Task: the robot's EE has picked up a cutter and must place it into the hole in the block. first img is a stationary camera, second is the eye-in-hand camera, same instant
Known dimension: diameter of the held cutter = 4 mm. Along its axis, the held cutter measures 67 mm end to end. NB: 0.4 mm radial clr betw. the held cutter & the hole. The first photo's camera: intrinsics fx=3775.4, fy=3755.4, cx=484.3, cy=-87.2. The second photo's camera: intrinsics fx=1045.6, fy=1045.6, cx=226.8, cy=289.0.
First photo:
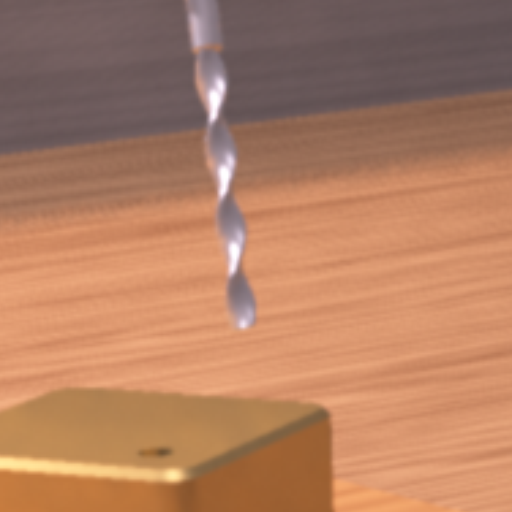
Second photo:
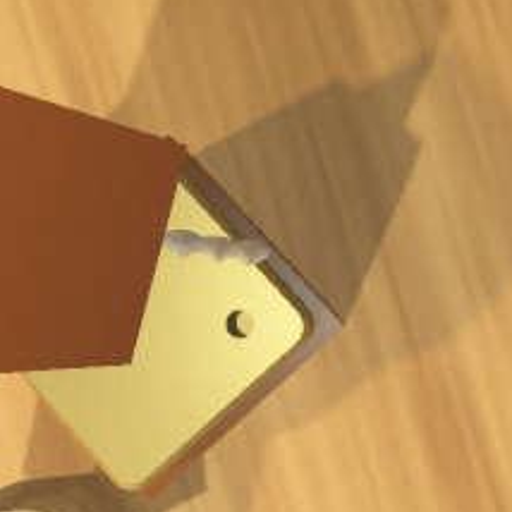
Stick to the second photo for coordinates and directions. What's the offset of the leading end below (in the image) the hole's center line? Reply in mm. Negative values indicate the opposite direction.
-11
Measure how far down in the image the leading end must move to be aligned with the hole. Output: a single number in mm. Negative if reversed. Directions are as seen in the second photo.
+11
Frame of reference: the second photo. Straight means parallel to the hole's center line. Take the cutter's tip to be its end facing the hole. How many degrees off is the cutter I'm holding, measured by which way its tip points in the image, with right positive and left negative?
19.6°
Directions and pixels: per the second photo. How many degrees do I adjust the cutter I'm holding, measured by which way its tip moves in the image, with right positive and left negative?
-19.6°
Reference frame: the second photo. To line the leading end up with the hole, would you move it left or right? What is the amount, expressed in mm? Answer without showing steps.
5 mm left
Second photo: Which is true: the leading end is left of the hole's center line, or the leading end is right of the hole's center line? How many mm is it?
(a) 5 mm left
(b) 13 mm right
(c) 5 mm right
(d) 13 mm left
c
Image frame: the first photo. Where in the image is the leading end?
(243, 328)
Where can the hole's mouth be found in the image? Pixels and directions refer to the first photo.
(156, 452)
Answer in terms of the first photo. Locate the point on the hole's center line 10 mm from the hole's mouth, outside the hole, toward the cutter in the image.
(154, 375)
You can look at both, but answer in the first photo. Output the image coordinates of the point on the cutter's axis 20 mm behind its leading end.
(224, 176)
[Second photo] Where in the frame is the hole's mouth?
(239, 323)
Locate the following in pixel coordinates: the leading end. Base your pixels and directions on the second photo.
(258, 255)
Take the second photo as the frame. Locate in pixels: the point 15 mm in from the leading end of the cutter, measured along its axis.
(213, 249)
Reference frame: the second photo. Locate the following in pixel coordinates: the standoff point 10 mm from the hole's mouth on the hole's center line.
(232, 325)
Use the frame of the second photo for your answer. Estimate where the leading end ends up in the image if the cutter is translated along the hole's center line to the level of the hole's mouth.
(267, 259)
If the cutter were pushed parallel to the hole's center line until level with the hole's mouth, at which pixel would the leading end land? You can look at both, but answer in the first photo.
(247, 449)
